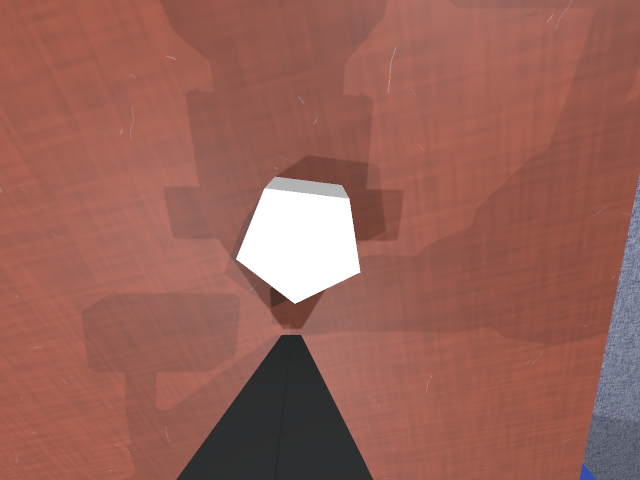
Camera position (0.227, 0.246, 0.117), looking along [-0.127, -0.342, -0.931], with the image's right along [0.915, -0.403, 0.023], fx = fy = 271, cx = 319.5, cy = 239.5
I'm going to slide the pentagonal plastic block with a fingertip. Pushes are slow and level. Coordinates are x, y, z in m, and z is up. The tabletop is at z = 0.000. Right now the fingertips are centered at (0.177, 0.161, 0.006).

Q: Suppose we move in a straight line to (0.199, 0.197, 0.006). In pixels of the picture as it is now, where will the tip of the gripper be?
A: (302, 267)

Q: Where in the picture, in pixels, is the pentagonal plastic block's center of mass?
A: (302, 234)

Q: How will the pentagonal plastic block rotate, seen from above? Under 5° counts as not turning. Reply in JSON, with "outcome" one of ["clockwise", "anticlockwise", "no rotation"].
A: {"outcome": "no rotation"}
